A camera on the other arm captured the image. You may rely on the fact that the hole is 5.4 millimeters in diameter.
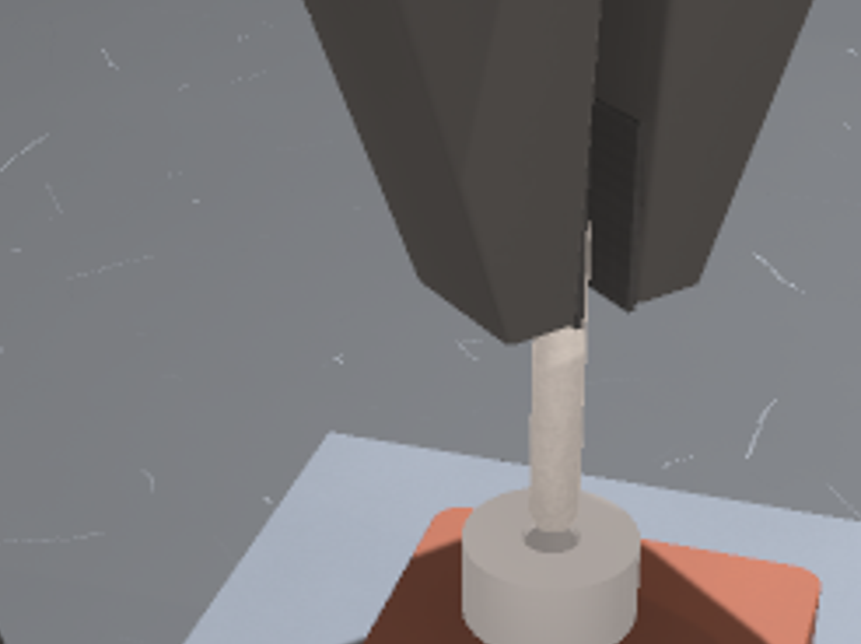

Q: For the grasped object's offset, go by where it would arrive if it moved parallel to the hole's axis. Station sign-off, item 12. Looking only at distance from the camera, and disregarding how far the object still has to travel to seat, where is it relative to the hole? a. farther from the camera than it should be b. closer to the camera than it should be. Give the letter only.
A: b
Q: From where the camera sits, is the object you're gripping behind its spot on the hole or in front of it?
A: In front
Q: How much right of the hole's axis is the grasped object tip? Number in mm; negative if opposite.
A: 0
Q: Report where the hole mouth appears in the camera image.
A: (550,536)
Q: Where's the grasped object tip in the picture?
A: (553,528)
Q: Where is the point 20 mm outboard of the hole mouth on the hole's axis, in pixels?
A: (556,374)
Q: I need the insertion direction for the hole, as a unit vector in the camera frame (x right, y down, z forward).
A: [0.03, 0.84, 0.55]
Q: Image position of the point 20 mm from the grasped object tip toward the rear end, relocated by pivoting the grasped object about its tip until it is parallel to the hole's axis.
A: (558,362)
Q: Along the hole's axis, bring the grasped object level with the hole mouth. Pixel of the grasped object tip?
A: (552,549)
